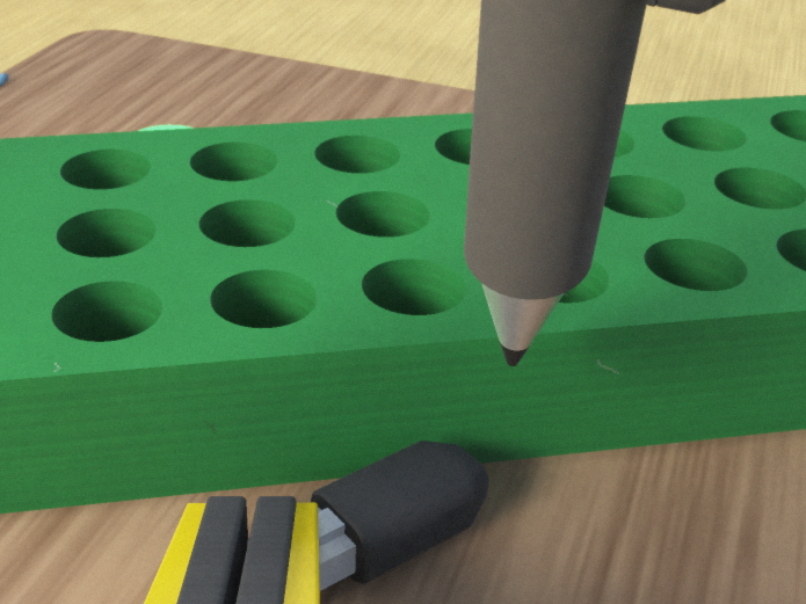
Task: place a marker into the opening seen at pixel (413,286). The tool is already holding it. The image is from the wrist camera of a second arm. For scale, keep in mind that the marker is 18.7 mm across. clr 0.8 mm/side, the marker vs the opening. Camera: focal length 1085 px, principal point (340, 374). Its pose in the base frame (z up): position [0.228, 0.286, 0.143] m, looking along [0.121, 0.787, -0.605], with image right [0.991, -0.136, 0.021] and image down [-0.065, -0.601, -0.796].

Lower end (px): (512, 362)
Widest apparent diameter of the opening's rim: 104 px
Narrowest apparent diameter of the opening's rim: 56 px
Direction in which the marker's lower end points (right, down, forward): [0.04, 0.59, 0.81]
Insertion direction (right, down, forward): [-0.02, 0.80, 0.60]
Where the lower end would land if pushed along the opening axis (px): (508, 389)
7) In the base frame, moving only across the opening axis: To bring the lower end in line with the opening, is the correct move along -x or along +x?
-x
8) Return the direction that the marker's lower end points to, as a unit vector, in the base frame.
[0.10, 0.27, -0.96]
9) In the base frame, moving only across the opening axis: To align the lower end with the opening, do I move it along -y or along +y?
+y
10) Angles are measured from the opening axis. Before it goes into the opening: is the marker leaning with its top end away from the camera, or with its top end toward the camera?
toward
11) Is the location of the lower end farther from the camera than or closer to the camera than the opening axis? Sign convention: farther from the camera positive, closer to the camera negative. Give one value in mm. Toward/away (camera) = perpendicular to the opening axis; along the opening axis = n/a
-29.7
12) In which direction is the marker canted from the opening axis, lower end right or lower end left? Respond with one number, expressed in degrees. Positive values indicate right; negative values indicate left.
1
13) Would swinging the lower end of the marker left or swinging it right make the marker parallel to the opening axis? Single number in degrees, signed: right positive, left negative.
-1
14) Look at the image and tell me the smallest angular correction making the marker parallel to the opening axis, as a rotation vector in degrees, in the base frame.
[-16, 6, 0]
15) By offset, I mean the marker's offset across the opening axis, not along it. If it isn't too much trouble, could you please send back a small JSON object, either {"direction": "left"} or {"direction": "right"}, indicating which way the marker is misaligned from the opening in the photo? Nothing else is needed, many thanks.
{"direction": "right"}
